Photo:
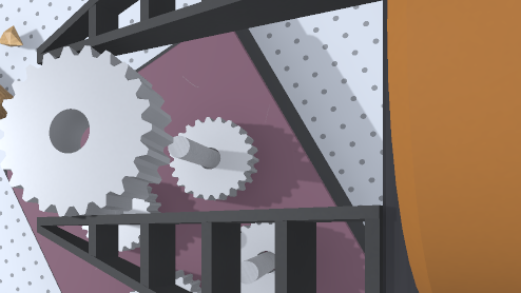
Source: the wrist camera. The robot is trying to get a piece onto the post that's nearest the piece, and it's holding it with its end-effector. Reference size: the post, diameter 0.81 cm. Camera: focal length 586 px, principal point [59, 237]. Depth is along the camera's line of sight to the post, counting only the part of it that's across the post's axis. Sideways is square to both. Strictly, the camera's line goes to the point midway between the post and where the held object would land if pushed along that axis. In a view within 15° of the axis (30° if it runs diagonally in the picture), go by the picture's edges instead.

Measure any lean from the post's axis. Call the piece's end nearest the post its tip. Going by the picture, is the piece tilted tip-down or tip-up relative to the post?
tip-down

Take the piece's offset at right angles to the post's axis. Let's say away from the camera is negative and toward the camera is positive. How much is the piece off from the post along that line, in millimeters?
+5.2 mm

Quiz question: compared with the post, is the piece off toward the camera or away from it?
Toward it

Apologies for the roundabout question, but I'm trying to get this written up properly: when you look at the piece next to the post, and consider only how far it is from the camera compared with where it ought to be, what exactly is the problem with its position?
It's too close to the camera

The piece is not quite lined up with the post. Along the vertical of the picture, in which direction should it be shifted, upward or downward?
Upward

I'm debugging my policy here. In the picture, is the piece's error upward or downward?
Downward

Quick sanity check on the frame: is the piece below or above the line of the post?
Below
